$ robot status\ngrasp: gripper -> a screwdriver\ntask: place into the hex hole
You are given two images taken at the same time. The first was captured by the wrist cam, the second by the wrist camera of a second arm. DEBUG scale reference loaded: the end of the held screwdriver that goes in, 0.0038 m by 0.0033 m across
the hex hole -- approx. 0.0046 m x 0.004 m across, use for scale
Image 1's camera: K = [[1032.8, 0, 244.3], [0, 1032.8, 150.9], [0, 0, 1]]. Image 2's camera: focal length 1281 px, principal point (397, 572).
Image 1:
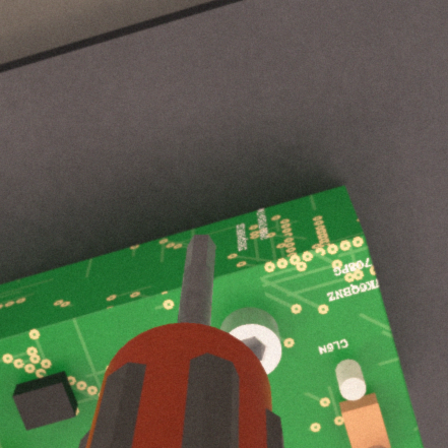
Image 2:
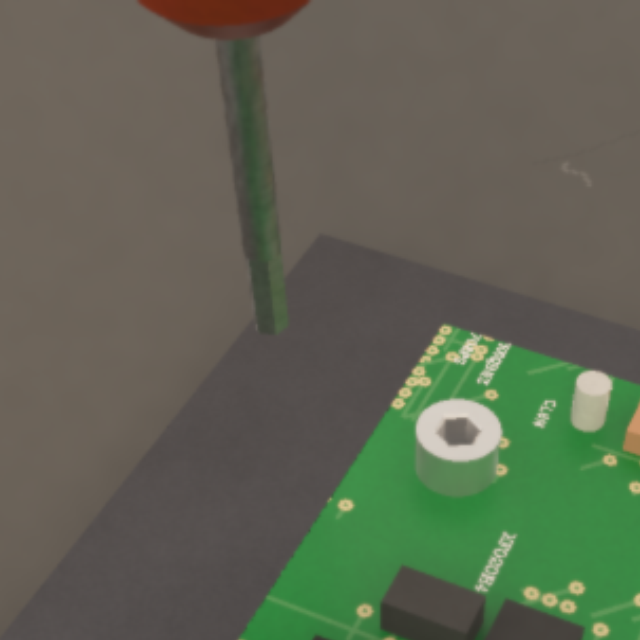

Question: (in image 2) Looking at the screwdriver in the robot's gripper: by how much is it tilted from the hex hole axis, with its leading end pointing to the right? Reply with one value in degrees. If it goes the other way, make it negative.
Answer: +1

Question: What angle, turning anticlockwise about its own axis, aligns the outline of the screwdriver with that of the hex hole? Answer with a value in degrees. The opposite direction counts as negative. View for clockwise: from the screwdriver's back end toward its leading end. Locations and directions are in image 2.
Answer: +16

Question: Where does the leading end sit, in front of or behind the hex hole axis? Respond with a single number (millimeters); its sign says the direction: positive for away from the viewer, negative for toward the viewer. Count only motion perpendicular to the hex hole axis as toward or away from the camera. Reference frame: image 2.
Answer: +8.3

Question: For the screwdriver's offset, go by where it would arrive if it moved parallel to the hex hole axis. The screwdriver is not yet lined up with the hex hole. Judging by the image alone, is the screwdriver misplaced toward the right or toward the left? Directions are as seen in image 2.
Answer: Toward the left

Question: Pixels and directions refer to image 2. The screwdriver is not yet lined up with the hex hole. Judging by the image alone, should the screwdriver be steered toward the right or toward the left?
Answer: Toward the right

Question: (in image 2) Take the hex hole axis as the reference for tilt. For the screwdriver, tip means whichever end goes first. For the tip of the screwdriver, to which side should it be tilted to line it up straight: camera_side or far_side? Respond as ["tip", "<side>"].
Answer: ["tip", "camera_side"]

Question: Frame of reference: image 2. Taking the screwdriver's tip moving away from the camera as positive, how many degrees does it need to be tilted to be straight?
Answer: -2°
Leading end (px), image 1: (201, 245)
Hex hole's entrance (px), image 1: (251, 351)
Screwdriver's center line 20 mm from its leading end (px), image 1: (194, 313)
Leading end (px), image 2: (271, 324)
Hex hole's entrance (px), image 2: (458, 429)
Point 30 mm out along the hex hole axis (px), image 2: (476, 187)
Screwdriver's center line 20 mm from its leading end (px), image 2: (252, 163)
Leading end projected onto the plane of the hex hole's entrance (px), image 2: (275, 375)
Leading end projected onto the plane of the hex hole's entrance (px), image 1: (201, 225)
